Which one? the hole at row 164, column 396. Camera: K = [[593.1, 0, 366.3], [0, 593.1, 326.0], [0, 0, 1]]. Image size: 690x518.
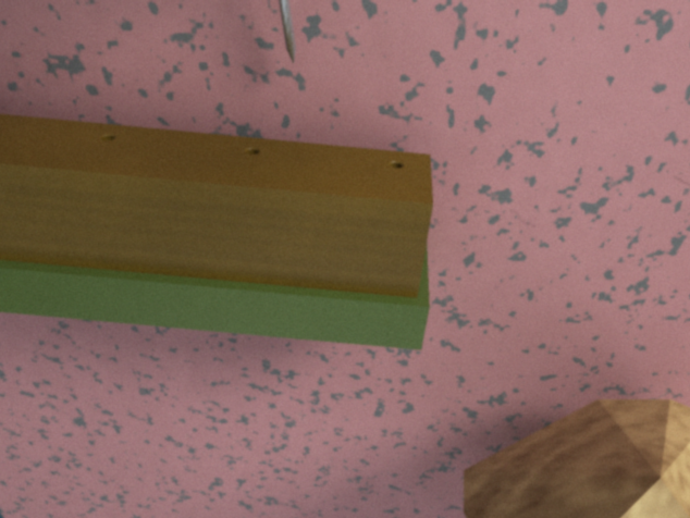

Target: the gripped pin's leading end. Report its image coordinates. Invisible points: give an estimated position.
(293, 62)
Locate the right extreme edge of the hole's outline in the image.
(402, 165)
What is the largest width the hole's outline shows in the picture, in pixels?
13 px
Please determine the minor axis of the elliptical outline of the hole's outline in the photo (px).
6 px
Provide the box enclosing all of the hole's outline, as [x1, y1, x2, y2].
[389, 161, 402, 167]
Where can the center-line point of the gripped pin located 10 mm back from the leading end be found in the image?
(286, 15)
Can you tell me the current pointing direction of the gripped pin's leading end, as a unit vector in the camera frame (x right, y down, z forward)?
[0.05, 0.61, 0.79]
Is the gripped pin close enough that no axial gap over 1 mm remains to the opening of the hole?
no
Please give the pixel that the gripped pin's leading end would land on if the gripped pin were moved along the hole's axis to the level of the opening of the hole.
(293, 136)
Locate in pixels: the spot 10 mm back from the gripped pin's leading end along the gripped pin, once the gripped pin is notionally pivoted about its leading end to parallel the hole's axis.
(292, 12)
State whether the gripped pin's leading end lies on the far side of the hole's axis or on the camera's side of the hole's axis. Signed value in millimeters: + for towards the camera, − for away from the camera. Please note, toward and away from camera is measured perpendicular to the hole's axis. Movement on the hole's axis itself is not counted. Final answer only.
-10.7
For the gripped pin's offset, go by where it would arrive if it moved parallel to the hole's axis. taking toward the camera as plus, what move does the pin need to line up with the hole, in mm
+10.7 mm
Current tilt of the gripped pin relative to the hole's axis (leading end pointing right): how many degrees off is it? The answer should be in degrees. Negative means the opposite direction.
7
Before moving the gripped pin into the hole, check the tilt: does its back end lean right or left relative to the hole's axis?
left
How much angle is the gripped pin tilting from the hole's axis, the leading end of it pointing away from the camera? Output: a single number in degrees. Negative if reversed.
10
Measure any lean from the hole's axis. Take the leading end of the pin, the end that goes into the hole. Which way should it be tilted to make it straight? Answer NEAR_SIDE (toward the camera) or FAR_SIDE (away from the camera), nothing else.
NEAR_SIDE
